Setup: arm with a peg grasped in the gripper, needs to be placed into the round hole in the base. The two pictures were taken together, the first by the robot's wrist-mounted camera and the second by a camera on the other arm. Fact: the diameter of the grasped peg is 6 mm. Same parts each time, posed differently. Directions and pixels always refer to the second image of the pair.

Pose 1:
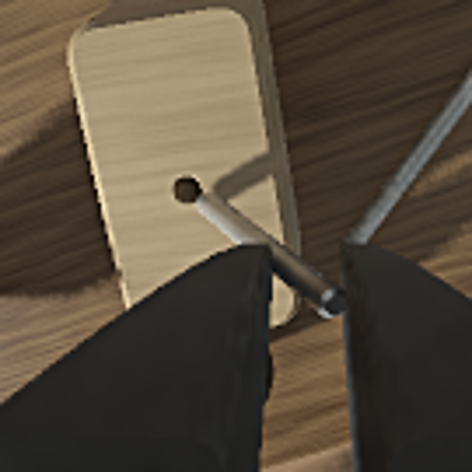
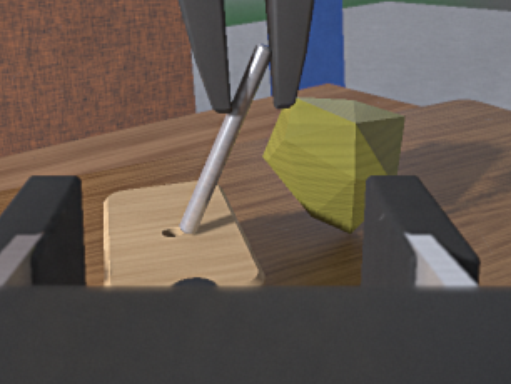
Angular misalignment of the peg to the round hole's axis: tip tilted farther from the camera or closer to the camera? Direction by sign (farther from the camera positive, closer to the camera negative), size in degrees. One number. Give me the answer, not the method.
0
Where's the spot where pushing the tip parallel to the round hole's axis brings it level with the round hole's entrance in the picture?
(187, 234)

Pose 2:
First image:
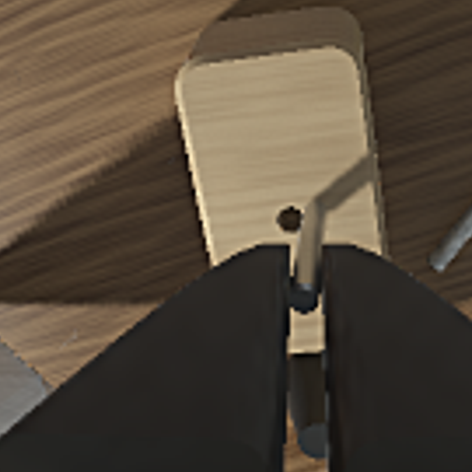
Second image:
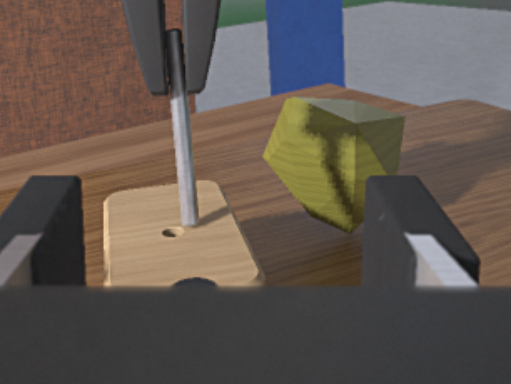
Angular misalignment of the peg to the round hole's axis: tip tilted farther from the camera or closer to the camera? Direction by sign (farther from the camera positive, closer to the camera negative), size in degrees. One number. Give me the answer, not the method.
-11
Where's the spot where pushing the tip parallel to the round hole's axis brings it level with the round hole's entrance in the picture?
(191, 226)

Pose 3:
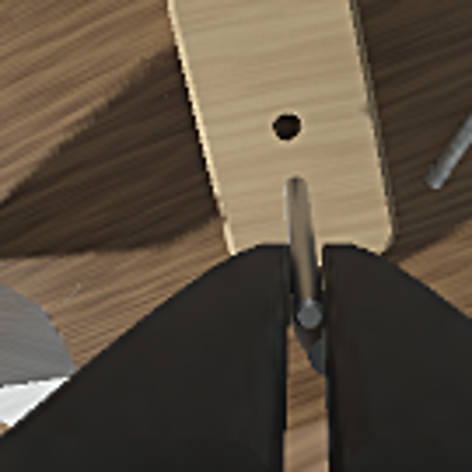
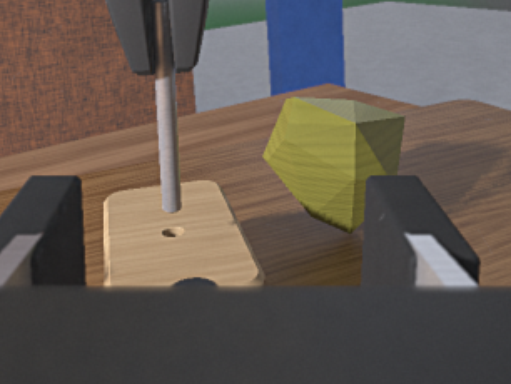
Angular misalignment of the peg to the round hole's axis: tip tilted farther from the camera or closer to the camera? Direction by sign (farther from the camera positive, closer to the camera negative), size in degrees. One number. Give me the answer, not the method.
1
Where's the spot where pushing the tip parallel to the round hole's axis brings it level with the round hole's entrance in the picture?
(175, 248)

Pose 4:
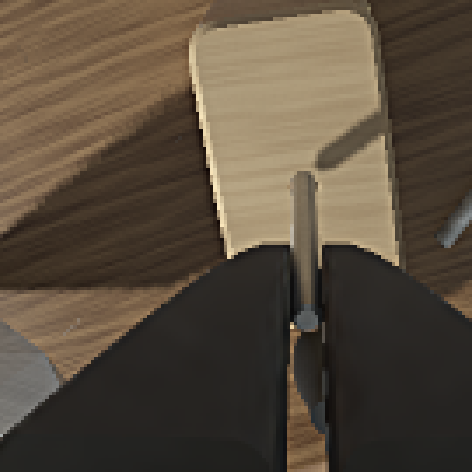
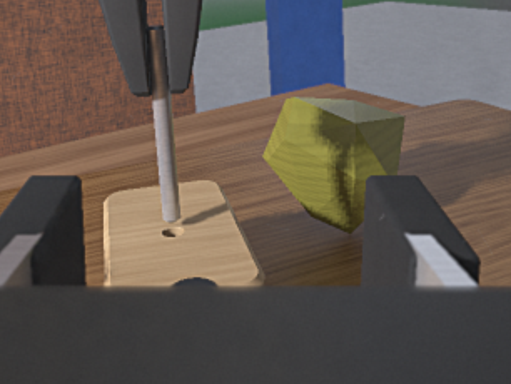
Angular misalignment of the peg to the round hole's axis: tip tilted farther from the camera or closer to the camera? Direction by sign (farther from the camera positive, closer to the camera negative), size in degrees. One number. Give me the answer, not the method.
2
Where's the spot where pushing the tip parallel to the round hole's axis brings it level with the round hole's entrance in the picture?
(172, 228)
